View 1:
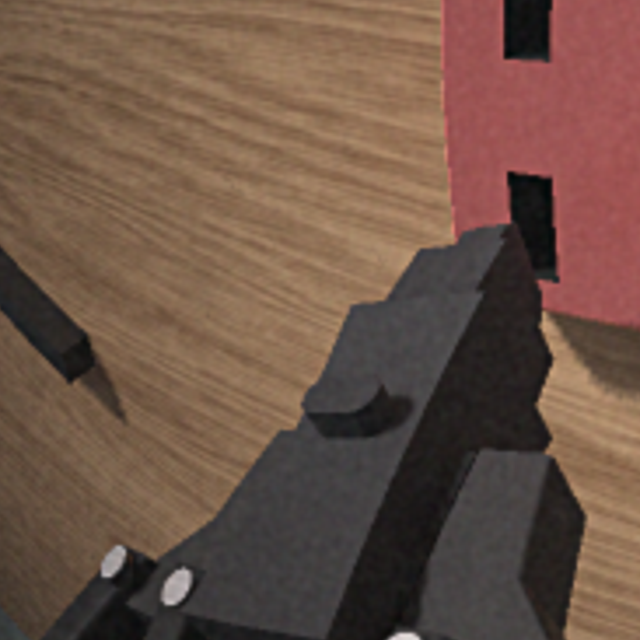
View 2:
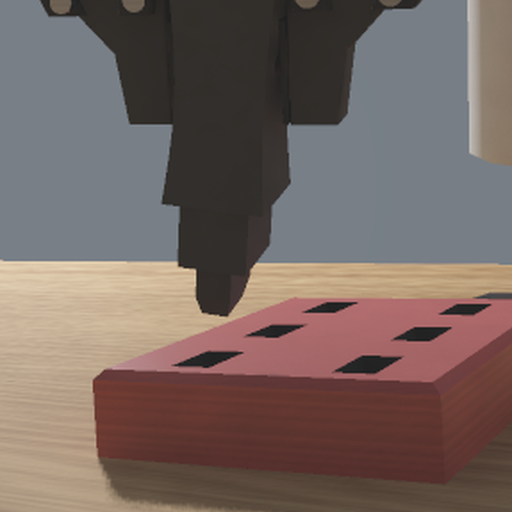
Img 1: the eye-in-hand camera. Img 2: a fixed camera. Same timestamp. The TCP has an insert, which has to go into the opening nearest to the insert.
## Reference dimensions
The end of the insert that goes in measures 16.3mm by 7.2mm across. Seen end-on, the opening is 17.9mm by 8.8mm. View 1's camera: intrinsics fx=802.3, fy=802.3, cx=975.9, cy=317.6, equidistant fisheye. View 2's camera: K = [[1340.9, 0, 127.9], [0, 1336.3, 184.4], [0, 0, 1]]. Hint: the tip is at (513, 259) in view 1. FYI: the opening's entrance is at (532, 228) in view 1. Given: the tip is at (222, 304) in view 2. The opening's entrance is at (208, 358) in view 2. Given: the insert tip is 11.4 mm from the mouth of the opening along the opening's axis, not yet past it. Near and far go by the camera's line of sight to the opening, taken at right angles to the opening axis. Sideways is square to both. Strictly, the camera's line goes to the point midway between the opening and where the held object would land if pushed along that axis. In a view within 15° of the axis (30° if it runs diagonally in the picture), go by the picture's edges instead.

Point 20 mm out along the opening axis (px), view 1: (460, 282)
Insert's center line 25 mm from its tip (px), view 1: (449, 379)
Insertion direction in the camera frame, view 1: [0.06, -0.46, 0.89]
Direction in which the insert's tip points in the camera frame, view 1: [-0.10, -0.63, 0.77]
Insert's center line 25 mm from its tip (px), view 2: (227, 188)
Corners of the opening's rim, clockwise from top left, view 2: (170, 366), (208, 350), (245, 351), (209, 367)
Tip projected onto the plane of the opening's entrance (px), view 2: (226, 359)
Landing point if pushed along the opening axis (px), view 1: (552, 229)
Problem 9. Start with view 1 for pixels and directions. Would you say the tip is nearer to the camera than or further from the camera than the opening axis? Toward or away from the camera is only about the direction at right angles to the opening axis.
Nearer
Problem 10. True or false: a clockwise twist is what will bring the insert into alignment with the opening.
True
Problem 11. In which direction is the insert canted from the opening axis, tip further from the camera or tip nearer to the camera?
Further
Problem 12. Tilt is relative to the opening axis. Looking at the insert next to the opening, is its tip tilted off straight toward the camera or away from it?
Its tip is tilted off away from the camera.
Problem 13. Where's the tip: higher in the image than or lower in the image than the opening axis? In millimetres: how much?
Lower, 2 mm
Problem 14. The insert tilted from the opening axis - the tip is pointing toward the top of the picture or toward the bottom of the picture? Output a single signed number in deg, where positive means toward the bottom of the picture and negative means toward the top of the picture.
-15
